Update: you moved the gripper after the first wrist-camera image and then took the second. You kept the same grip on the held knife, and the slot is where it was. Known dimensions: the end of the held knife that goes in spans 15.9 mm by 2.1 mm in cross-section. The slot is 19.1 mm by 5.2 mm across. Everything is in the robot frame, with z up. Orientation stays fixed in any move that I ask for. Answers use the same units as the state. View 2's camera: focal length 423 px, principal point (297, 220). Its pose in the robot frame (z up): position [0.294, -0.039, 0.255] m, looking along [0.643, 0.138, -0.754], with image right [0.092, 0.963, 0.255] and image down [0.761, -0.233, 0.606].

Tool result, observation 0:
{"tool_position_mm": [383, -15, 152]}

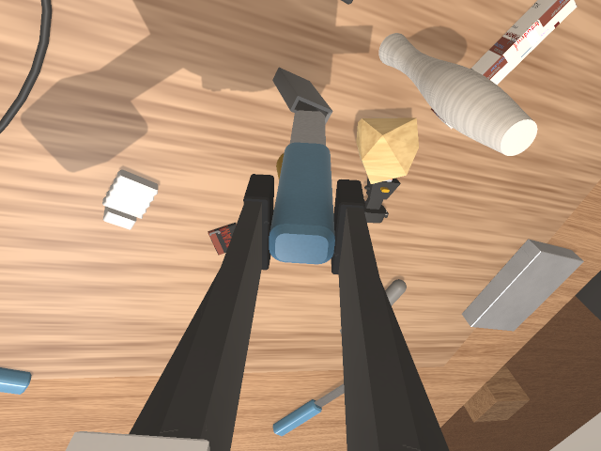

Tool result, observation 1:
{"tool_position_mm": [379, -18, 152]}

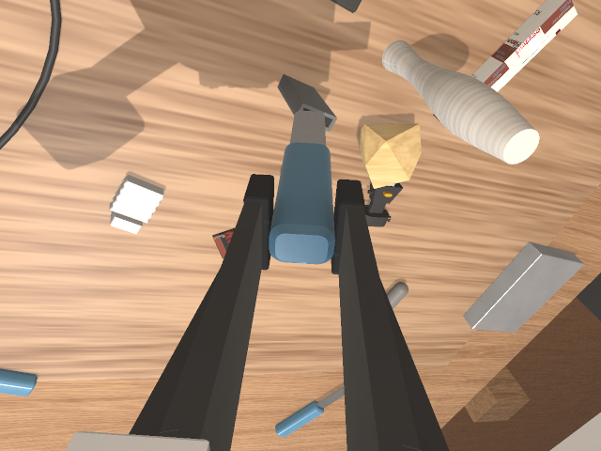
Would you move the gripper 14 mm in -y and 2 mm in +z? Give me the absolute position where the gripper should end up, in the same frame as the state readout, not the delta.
[379, -32, 154]
